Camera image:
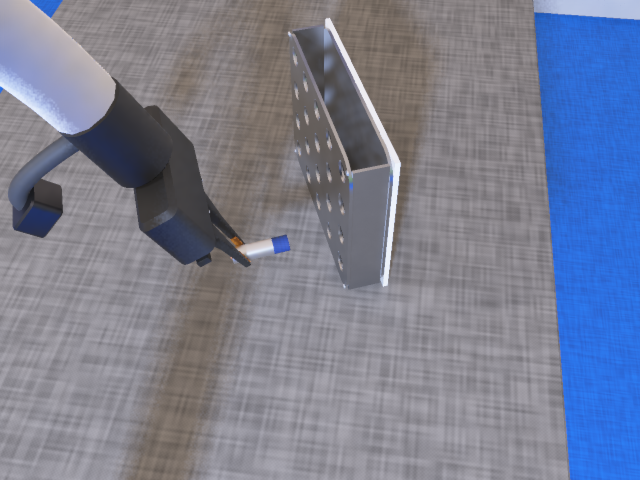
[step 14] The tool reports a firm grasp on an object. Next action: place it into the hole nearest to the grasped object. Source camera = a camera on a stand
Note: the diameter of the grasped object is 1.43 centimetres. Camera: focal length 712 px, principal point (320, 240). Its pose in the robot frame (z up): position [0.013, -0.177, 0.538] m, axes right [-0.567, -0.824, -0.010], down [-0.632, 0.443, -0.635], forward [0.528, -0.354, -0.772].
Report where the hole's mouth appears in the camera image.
(340, 234)
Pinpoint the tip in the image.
(288, 242)
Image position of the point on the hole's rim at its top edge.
(338, 225)
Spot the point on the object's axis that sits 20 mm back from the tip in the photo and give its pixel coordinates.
(265, 247)
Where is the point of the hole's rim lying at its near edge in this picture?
(342, 234)
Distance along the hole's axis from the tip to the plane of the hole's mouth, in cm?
4.6 cm
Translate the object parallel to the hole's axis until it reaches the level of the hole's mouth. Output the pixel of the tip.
(339, 231)
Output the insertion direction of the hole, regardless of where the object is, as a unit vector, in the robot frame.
[-0.33, -0.94, 0.00]
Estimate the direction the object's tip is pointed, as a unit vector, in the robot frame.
[-0.33, -0.94, 0.04]
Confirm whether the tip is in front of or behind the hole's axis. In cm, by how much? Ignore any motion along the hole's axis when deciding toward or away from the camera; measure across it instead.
Unclear from this view: somewhere between 0.7 cm in front and 1.3 cm behind. I'd look again from closer, or from another side.
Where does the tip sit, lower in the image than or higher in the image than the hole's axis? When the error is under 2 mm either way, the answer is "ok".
higher
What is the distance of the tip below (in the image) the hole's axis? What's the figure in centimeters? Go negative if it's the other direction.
-0.3
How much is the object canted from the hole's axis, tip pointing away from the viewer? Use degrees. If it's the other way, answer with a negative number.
-2
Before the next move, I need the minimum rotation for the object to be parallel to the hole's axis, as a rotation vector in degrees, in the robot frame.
[2, -1, 0]
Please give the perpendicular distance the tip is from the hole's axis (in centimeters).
0.3
